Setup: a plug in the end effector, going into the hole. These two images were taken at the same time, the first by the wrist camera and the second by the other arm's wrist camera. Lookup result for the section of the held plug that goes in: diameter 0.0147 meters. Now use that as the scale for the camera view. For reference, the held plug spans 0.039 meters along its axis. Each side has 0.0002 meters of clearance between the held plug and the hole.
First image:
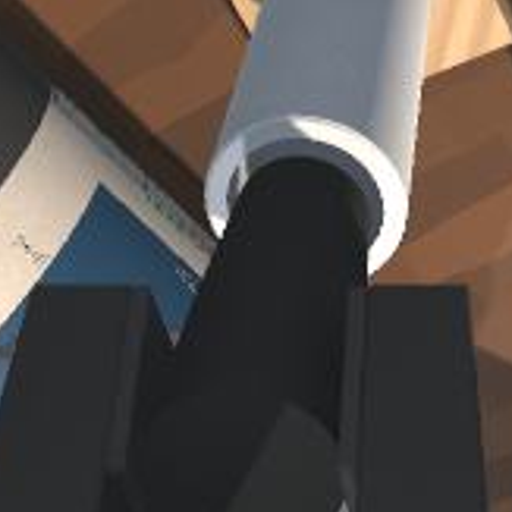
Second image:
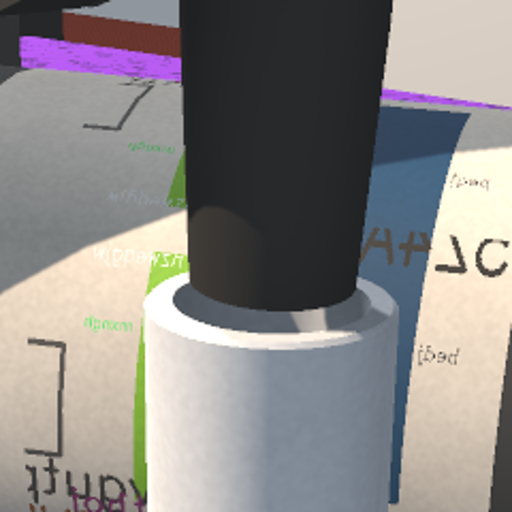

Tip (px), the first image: (304, 215)
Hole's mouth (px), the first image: (305, 207)
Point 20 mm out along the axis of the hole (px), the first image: (279, 332)
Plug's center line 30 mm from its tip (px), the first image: (259, 404)
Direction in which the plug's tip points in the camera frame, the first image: [0.00, -0.62, 0.79]
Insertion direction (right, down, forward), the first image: [0.00, -0.65, 0.76]
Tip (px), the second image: (272, 281)
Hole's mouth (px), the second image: (272, 300)
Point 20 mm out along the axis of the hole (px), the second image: (277, 25)
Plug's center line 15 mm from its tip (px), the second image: (282, 78)
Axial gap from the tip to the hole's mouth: 1.5 mm
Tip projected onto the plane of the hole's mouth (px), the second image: (272, 300)
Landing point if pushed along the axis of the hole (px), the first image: (305, 207)
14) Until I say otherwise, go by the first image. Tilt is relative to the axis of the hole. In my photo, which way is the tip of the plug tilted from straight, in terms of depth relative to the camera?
Away from the camera
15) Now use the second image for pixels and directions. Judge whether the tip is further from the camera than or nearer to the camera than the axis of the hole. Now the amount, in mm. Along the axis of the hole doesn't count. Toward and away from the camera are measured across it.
Nearer, 0.1 mm
